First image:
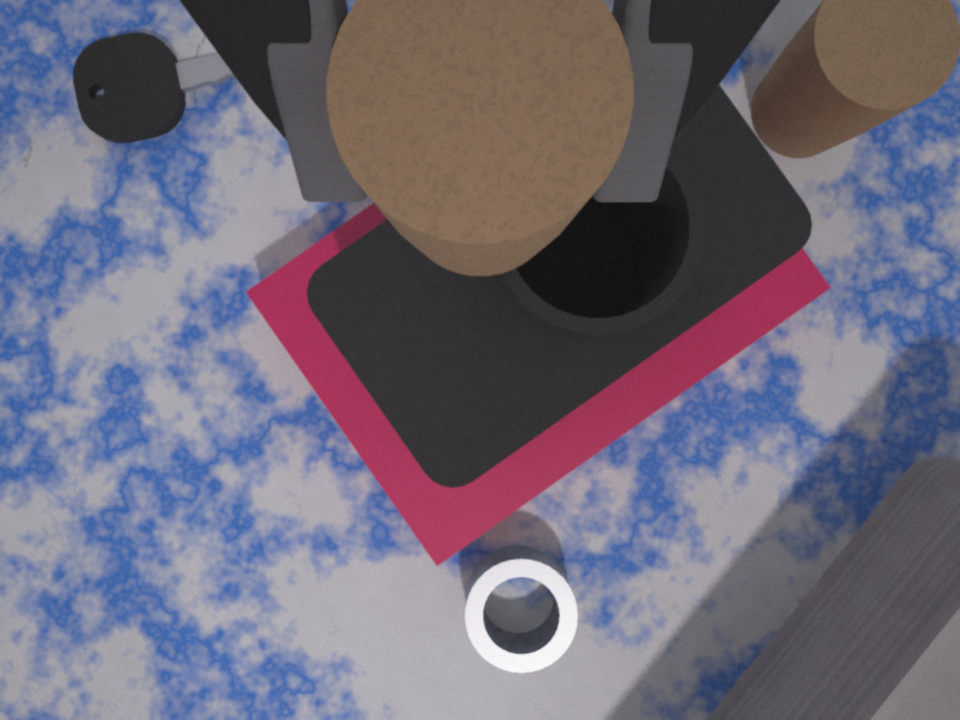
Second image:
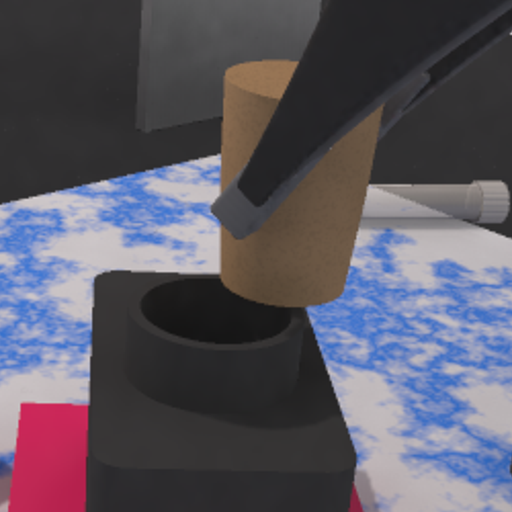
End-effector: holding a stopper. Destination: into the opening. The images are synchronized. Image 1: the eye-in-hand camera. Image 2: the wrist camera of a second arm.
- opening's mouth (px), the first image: (597, 226)
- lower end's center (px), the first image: (480, 196)
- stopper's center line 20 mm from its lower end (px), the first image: (480, 156)
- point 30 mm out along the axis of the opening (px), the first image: (641, 171)
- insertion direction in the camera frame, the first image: [0.00, 0.02, 1.00]
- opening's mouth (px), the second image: (216, 309)
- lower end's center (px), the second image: (282, 280)
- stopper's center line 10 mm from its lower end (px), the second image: (287, 234)
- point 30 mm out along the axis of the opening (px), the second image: (229, 159)
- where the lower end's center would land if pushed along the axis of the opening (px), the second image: (281, 284)
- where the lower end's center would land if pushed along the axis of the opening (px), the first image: (480, 198)
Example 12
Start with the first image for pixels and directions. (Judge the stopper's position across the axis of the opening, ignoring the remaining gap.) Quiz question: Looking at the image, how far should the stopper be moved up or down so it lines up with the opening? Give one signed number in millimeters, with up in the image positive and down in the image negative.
-4.5 mm
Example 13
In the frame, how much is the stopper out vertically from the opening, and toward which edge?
4.5 mm, toward the top edge
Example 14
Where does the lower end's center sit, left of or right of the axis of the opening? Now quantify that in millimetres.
18.6 mm left
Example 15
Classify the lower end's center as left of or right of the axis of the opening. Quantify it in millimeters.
18.6 mm left
